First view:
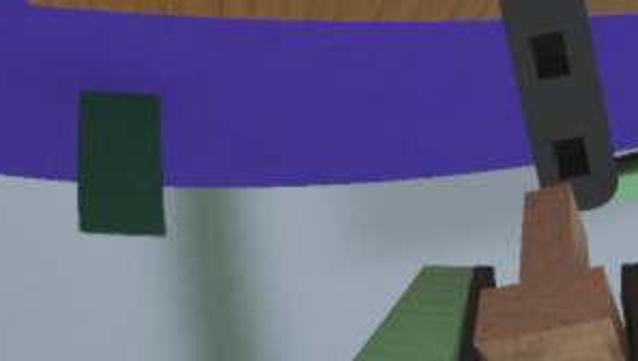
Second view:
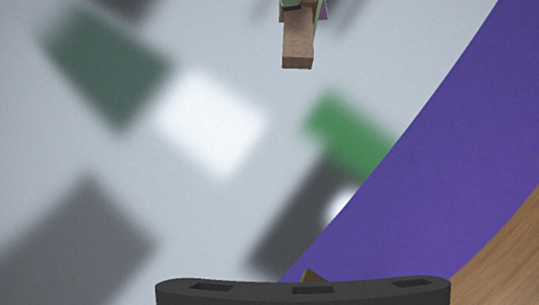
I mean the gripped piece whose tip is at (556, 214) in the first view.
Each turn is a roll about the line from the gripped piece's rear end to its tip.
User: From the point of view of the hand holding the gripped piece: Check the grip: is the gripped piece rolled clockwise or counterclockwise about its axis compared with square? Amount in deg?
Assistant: counterclockwise, 15°
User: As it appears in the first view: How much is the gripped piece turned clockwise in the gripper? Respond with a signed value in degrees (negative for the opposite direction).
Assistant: -15
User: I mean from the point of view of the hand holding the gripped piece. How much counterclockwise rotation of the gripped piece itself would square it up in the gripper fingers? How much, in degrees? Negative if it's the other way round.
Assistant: -15
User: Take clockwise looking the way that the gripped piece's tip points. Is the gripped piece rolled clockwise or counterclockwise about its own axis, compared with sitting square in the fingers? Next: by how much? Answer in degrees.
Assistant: counterclockwise, 15°
